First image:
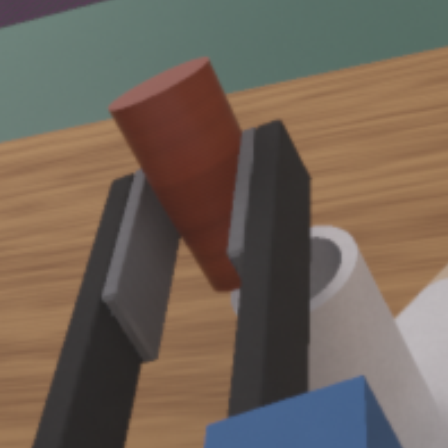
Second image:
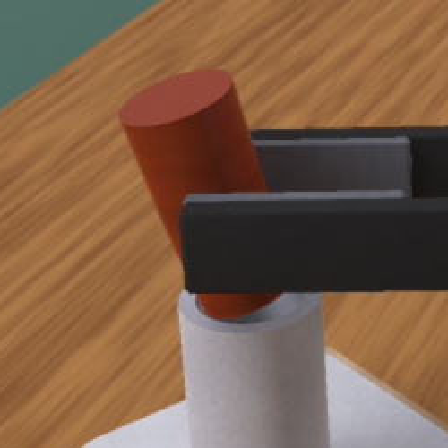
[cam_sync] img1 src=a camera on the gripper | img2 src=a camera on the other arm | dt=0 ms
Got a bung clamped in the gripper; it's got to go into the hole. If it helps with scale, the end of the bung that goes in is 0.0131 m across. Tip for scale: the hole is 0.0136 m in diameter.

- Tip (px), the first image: (251, 266)
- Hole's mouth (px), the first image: (293, 273)
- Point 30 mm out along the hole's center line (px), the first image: (191, 85)
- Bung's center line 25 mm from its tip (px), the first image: (164, 95)
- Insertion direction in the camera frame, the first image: [0.39, 0.82, 0.41]
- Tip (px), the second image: (245, 290)
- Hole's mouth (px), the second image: (250, 296)
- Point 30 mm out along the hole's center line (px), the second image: (234, 70)
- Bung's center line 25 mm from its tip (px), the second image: (180, 109)
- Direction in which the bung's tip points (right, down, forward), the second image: [0.28, 0.91, 0.31]
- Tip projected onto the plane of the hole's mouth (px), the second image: (247, 314)
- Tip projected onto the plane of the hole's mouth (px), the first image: (262, 285)
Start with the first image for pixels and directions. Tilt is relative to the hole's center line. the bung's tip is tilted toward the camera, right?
yes
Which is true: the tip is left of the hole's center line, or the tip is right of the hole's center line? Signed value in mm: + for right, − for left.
-4.3
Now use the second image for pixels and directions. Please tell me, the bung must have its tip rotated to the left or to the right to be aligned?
To the left.
